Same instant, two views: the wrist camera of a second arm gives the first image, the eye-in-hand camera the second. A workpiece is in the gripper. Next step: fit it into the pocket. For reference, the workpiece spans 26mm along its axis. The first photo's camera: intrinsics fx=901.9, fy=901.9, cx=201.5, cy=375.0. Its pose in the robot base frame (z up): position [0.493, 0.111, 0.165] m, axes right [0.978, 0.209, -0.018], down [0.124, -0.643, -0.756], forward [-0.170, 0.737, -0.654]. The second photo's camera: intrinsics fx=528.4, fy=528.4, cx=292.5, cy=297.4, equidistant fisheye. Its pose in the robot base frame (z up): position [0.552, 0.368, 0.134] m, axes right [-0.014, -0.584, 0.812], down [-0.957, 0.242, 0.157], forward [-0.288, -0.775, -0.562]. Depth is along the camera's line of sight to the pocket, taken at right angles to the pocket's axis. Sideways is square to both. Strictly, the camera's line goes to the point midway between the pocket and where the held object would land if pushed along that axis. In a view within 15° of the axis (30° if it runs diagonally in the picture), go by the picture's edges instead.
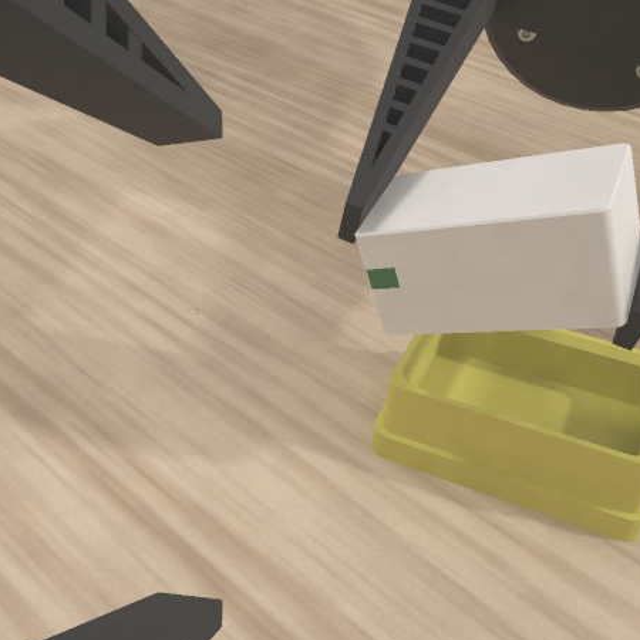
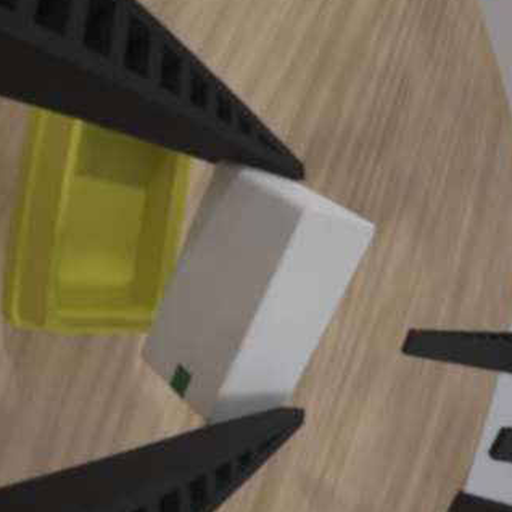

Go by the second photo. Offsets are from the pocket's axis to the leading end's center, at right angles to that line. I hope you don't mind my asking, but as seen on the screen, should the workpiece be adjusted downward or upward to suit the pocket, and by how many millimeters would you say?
Upward, 9.5 mm
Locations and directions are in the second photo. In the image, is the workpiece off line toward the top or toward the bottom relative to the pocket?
Toward the bottom
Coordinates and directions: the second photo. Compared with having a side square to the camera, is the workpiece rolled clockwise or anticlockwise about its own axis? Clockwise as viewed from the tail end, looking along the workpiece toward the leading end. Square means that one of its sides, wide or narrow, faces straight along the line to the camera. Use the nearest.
Anticlockwise
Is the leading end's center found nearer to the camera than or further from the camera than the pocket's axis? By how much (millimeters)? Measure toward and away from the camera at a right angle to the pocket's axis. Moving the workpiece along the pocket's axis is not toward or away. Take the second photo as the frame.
Further, 9.6 mm
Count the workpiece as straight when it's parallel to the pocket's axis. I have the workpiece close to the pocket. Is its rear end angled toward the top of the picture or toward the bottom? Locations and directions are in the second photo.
Bottom
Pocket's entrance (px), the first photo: (537, 372)
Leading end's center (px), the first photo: (510, 295)
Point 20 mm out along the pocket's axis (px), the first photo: (557, 305)
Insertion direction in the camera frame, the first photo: [0.02, 0.76, 0.65]
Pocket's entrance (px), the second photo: (125, 215)
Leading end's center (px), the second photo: (217, 266)
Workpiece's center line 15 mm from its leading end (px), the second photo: (260, 298)
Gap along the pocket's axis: 25.8 mm
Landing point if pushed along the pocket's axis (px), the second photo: (149, 255)
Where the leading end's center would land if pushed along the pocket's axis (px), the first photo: (487, 384)
